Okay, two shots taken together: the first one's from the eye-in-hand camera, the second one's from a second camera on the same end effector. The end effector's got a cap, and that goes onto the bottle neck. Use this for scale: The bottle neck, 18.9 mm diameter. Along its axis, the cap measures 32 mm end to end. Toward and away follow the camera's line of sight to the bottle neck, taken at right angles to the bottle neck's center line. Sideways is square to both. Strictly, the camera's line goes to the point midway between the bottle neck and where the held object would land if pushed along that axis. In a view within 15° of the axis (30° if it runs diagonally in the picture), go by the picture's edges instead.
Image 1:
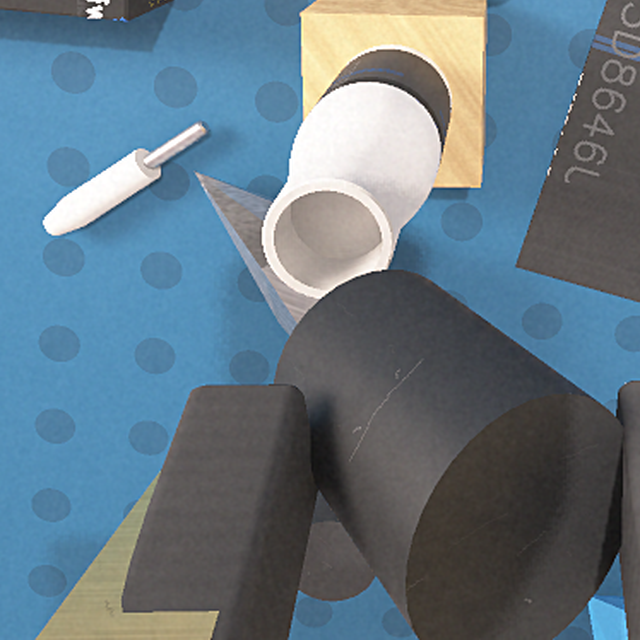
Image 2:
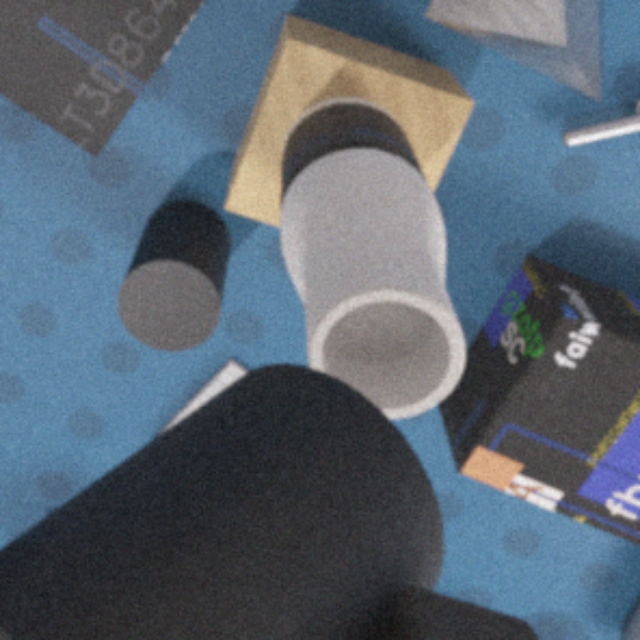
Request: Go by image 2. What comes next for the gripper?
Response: Tilt the cap's rear end 32 deg right and 12 deg farther from the camera, pivoting on its leading end. Move the cap 8 mm right and 7 mm farther from the camera. Then guide it straight on.
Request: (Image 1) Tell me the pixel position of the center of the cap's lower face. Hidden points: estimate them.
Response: (371, 367)
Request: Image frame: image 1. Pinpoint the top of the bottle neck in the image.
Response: (328, 241)
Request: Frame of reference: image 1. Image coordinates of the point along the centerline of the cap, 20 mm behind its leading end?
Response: (459, 457)
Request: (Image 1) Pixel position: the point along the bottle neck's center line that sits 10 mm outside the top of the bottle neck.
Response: (312, 275)
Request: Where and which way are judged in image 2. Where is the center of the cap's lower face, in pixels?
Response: (318, 488)
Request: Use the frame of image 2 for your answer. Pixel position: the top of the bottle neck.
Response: (385, 356)
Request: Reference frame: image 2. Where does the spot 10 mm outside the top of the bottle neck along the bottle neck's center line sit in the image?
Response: (397, 412)
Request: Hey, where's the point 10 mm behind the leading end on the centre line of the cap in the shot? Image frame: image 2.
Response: (251, 559)
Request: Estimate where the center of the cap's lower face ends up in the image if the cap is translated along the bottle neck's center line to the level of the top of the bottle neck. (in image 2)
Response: (309, 315)
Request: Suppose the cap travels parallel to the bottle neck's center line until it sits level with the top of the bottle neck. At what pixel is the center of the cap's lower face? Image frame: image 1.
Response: (402, 255)
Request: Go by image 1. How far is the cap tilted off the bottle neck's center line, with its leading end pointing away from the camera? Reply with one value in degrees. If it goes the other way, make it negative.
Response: 18
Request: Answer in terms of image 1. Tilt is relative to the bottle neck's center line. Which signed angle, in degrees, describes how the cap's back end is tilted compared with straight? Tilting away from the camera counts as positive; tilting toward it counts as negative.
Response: -18°
